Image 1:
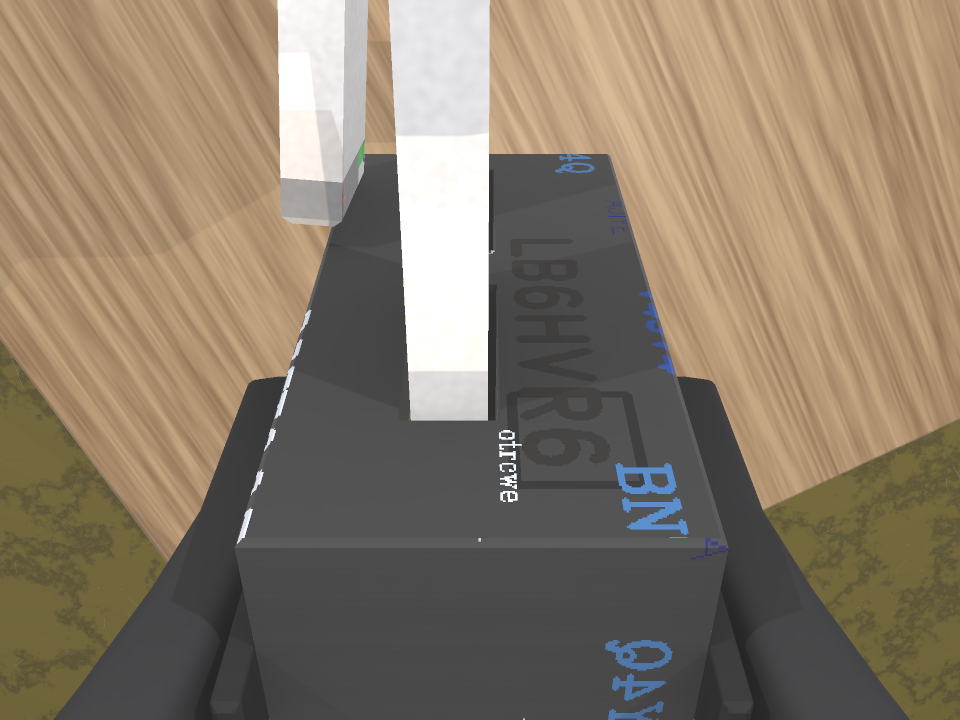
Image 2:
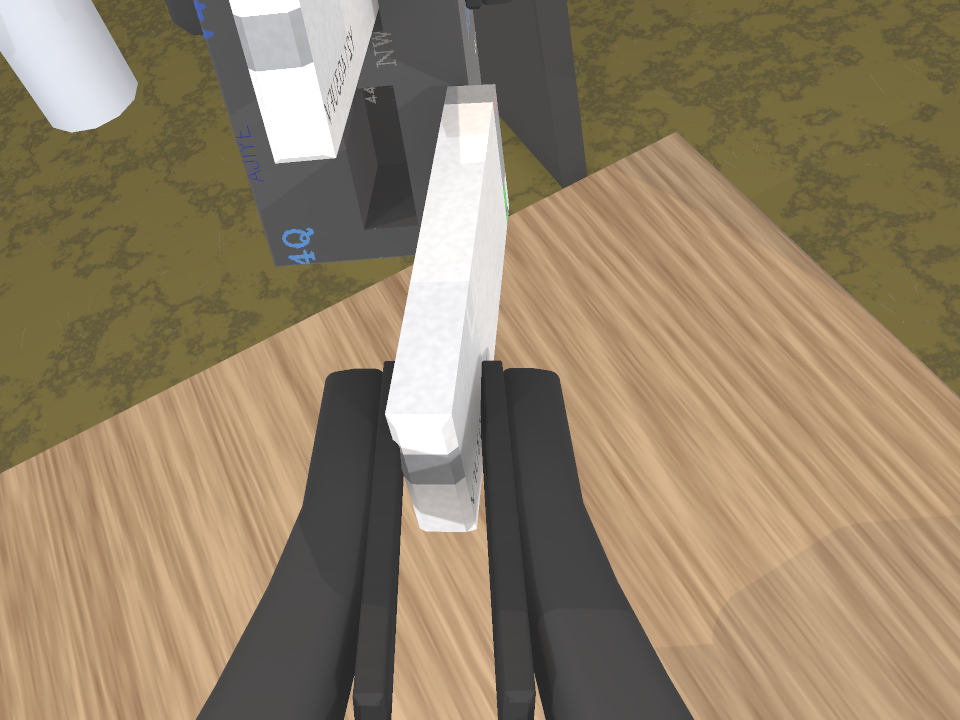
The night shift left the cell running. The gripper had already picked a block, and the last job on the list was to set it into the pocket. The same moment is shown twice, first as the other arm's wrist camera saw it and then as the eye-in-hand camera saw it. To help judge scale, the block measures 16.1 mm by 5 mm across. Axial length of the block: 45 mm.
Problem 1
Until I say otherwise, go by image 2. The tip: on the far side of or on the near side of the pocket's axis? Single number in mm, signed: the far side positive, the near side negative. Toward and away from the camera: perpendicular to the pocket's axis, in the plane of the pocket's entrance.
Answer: -4.6
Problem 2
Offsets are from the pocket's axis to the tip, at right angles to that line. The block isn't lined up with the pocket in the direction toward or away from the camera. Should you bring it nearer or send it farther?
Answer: Farther
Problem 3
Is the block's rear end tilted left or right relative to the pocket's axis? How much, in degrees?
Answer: 2 deg left
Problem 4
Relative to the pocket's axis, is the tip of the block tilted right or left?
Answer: right
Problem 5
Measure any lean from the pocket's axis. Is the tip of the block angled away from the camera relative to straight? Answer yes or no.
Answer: no
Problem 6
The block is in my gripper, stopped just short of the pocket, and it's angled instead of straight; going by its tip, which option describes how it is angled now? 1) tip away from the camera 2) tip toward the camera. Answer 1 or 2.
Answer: 2
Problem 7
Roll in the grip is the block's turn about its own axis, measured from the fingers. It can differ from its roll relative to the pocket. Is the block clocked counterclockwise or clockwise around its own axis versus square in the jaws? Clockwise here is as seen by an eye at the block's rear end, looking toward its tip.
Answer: counterclockwise
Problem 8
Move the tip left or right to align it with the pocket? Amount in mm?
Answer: 11.1 mm left
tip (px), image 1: [326, 200]
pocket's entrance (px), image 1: [459, 206]
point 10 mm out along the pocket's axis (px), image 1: [457, 99]
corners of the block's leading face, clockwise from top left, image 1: [319, 177], [355, 180], [333, 226], [292, 223]
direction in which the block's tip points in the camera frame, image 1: [-0.08, 0.90, 0.44]
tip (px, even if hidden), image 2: [480, 145]
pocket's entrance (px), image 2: [377, 161]
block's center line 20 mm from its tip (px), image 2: [463, 270]
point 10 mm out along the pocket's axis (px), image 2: [367, 208]
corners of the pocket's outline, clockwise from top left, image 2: [332, 91], [393, 85], [418, 225], [364, 229]
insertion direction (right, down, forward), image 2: [0.02, -0.65, 0.76]
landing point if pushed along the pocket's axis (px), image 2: [480, 139]
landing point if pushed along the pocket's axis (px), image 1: [327, 213]
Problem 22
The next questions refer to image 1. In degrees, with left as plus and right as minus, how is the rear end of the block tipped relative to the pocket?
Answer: -5°
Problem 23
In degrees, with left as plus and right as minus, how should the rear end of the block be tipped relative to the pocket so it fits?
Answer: +5°
